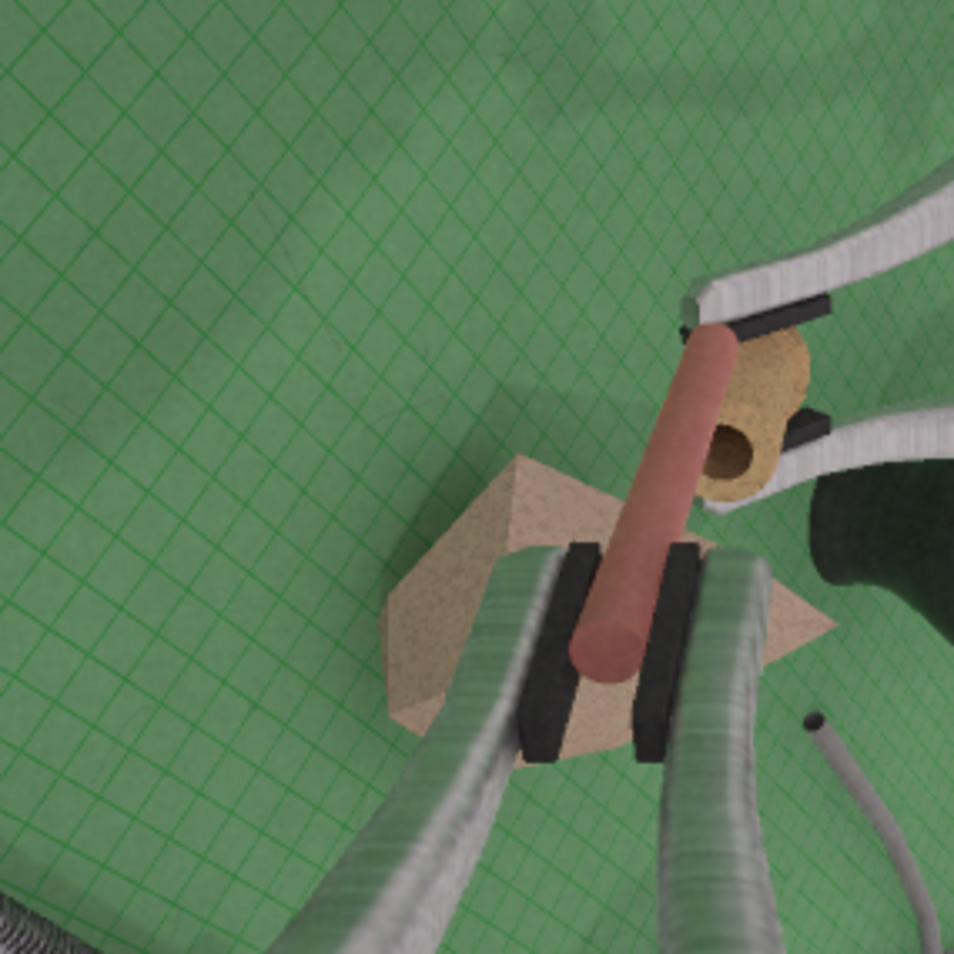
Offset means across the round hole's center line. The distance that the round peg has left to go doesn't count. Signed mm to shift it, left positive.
-4.1 mm

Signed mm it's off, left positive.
4.1 mm

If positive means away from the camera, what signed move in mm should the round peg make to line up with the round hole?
+11.2 mm
